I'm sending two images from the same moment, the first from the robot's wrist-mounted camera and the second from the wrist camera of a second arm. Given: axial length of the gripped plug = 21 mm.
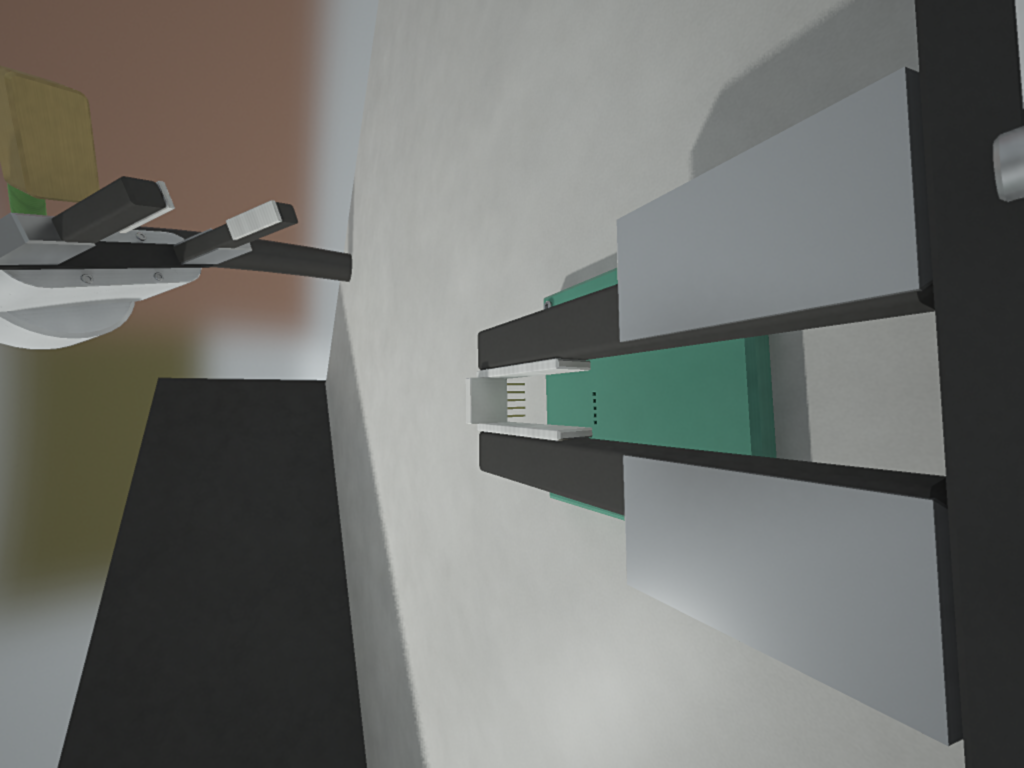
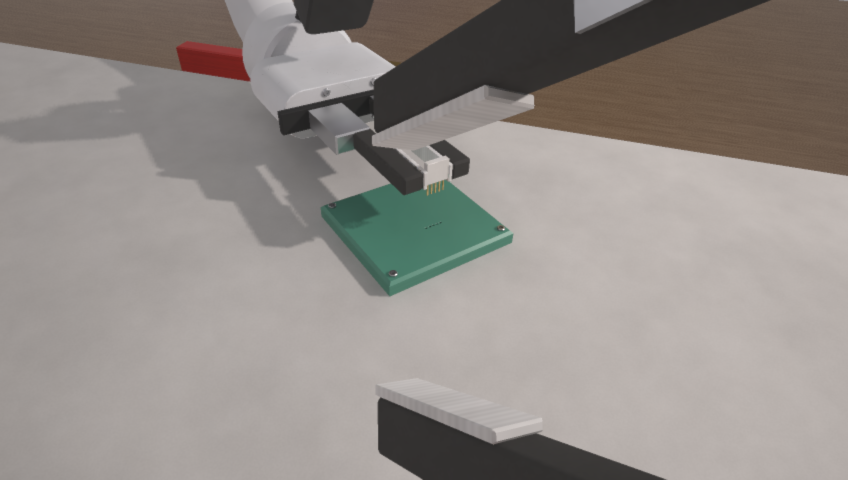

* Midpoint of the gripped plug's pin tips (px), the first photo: (524,399)
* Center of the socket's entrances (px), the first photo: (594,408)
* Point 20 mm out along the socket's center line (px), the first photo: (550,409)
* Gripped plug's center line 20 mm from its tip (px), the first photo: (469,400)
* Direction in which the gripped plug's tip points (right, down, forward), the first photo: [0.84, 0.01, 0.54]
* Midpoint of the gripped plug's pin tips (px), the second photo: (434,192)
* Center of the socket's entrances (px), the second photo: (433,225)
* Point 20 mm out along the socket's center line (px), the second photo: (434,197)
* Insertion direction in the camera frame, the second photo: [-0.03, 0.77, 0.63]
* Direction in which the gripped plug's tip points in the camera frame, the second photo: [-0.03, 0.77, 0.63]
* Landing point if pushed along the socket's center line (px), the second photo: (432,231)
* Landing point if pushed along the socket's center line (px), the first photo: (585,398)
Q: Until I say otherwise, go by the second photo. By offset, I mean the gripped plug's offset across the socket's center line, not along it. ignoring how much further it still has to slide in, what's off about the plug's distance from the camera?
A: it's too close
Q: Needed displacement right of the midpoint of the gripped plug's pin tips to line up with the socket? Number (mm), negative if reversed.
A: 0.1
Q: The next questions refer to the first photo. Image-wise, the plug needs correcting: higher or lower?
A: Lower
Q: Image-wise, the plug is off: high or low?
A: High
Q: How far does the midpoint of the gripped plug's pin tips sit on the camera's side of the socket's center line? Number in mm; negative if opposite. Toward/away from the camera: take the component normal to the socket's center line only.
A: -4.5
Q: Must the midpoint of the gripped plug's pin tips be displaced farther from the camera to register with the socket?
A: No
